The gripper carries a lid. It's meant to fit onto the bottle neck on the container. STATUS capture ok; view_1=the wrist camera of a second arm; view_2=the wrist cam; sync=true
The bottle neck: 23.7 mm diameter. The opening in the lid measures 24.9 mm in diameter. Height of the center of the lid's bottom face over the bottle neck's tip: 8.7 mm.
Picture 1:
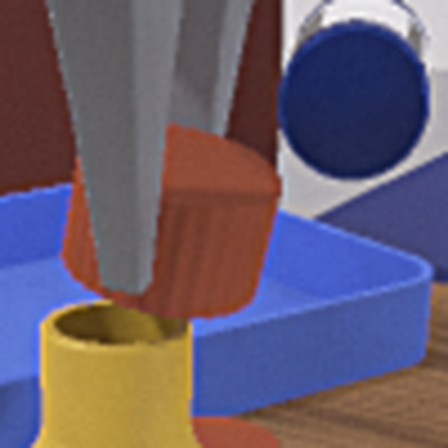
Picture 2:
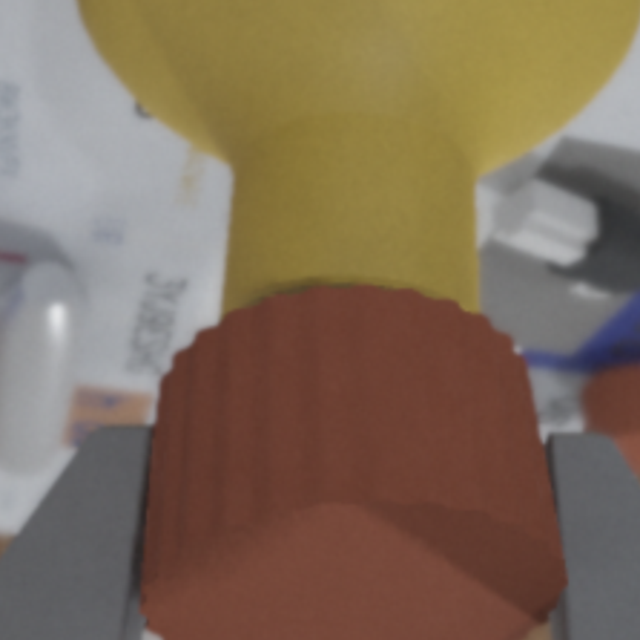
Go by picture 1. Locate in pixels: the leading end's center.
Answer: [159, 271]
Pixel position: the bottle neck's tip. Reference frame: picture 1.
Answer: [116, 323]
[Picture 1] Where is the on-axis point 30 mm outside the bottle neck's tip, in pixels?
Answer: [115, 123]
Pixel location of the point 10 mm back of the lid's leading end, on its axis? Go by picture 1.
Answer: [172, 209]
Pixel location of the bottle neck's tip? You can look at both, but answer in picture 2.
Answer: [349, 342]
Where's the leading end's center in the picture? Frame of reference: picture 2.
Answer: [345, 404]
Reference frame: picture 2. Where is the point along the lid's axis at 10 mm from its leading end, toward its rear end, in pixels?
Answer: [351, 516]
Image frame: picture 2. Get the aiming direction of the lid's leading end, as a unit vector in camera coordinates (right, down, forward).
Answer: [-0.07, -0.75, 0.66]
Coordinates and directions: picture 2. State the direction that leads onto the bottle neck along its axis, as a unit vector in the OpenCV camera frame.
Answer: [0.01, -0.87, 0.49]
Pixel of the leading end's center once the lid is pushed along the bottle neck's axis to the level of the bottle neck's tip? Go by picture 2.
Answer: [349, 308]
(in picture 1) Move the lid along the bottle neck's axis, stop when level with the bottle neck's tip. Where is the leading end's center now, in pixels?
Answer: [158, 327]
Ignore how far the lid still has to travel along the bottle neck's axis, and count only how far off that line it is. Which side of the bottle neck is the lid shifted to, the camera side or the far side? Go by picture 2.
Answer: The camera side, 6.8 mm.
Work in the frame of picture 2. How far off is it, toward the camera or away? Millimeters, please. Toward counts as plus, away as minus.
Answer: +6.8 mm
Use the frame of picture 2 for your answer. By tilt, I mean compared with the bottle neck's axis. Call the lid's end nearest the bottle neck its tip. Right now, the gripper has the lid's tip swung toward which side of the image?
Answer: Left
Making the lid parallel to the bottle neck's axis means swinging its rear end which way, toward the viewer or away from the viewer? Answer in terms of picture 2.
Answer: away
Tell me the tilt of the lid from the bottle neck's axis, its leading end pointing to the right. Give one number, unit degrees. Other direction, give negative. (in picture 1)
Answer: -10
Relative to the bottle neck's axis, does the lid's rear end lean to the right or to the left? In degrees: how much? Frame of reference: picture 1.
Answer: right, 10°
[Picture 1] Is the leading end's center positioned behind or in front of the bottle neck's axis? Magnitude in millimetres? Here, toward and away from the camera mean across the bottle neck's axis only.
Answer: in front, 1.8 mm
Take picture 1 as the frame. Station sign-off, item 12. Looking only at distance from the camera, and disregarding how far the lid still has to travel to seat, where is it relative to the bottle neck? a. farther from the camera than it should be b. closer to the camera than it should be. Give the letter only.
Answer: b
